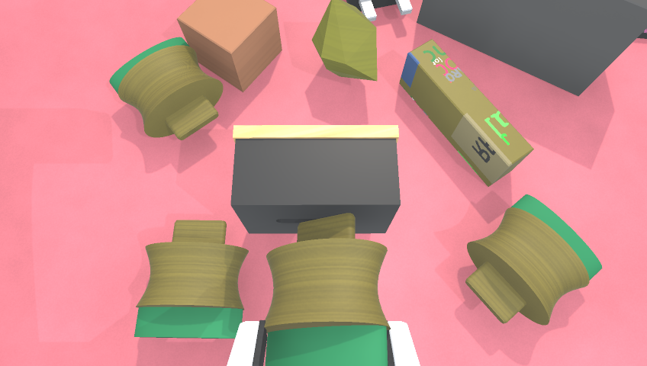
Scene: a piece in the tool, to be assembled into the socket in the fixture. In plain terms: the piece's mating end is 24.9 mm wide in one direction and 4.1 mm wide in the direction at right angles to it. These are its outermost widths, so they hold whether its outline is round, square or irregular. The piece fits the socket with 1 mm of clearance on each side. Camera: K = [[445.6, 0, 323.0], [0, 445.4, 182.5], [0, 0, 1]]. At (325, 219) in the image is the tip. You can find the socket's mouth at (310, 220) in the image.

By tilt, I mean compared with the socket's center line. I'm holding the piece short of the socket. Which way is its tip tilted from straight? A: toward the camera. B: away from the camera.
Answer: B
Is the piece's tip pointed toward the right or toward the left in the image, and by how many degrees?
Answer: Toward the right, 2°
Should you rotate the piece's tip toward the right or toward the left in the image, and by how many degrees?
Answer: Toward the left, 2°
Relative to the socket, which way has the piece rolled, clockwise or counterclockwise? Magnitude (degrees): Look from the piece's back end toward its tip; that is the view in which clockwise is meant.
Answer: 32 deg counterclockwise
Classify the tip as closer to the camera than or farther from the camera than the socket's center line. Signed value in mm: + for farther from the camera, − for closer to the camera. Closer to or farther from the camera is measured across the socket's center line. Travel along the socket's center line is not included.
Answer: -4.8
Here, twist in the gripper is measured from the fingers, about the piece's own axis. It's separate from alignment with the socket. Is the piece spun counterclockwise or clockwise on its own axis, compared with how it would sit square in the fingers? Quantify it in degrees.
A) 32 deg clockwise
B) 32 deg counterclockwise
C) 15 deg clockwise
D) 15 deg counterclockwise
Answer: B
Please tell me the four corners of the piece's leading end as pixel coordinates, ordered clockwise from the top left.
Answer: (297, 223), (349, 212), (354, 215), (303, 226)
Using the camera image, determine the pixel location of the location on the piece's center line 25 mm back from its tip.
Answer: (324, 284)
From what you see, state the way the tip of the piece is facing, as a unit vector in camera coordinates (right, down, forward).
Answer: [0.02, -0.90, 0.44]
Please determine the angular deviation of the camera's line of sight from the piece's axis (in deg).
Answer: 69
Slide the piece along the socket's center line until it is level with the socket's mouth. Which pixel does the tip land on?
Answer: (325, 217)
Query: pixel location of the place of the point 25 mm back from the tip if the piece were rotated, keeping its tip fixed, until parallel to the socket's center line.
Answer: (325, 286)
